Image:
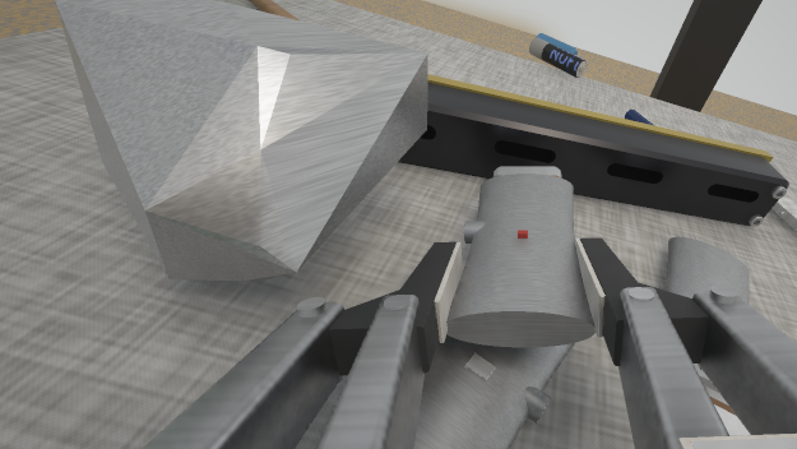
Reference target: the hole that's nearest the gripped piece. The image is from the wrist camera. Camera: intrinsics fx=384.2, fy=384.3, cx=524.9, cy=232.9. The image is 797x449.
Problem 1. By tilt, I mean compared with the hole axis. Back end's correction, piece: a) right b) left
a
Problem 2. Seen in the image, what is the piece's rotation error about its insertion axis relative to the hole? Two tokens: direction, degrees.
anticlockwise 14
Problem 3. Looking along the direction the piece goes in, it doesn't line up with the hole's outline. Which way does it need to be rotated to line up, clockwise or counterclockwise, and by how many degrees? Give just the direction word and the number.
clockwise 14
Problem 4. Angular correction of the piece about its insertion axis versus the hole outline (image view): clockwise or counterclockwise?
clockwise
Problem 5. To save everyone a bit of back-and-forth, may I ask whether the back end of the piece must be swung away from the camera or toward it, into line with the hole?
Away
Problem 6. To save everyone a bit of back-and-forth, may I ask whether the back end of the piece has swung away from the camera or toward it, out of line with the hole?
Toward
